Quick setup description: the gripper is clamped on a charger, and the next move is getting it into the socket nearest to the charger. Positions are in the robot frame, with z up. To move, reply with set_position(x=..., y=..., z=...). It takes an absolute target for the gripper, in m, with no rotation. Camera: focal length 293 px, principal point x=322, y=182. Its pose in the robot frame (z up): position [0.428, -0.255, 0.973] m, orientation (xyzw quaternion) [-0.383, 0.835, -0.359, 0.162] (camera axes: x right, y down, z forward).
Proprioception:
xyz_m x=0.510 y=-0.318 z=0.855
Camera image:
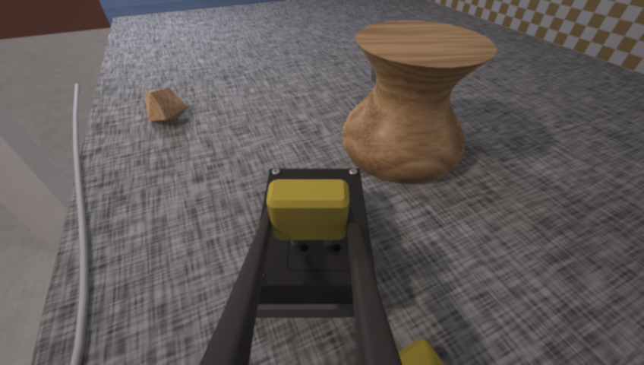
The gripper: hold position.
set_position(x=0.510, y=-0.318, z=0.855)
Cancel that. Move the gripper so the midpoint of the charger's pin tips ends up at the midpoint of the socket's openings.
set_position(x=0.504, y=-0.320, z=0.855)
